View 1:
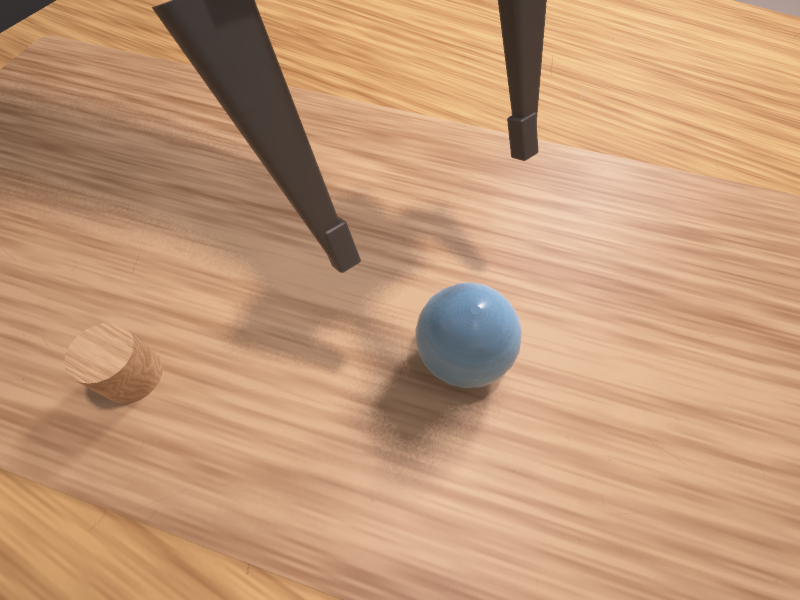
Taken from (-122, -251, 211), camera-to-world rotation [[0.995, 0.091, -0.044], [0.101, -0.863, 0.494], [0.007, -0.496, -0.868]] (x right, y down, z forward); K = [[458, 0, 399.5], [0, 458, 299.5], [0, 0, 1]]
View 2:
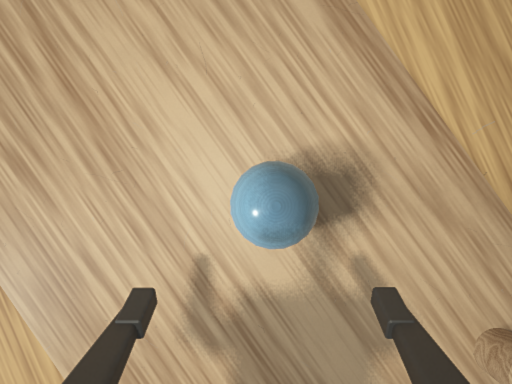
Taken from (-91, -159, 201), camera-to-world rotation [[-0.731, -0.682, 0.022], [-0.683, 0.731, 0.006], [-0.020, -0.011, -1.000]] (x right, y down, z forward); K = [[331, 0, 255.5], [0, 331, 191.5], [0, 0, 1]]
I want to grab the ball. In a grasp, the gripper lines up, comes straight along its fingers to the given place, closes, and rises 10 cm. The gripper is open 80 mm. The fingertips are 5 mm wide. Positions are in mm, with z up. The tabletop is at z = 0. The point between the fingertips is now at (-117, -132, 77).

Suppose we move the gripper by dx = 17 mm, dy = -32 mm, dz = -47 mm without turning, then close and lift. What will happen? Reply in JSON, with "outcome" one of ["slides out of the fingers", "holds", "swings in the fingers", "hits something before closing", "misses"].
{"outcome": "holds"}

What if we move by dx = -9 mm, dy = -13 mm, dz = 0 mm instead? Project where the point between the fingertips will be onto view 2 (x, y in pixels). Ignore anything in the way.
(304, 284)

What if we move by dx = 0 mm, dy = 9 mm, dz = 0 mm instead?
(246, 313)

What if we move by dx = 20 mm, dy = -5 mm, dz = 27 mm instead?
(226, 264)

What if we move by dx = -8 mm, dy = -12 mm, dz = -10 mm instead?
(298, 280)
